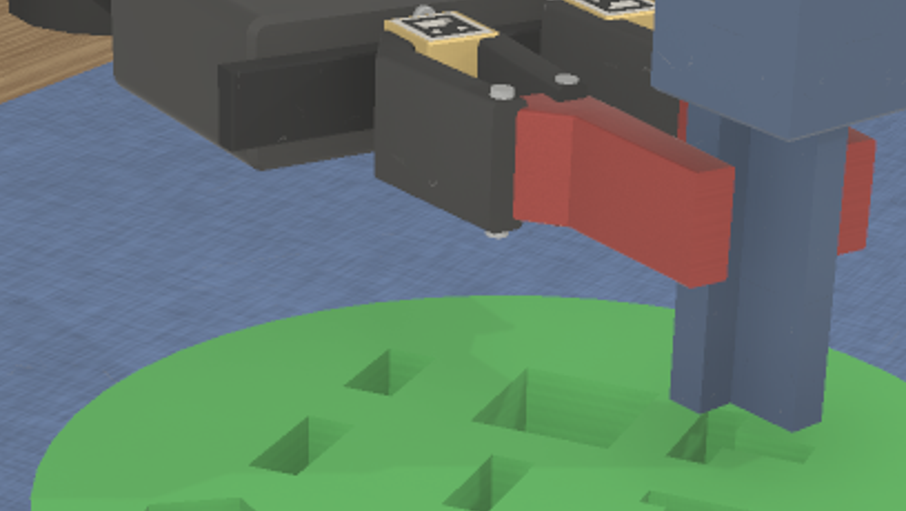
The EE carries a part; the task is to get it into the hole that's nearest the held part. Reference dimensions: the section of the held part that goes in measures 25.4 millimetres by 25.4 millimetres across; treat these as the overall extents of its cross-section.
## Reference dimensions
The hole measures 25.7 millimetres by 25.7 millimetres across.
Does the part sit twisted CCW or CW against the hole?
It sits twisted 26° CW.
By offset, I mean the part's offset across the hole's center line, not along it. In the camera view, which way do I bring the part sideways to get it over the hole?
To the left
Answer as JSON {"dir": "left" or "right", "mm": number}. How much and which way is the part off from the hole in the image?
{"dir": "right", "mm": 1.8}
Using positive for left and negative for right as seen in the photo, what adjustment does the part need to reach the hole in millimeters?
+1.8 mm
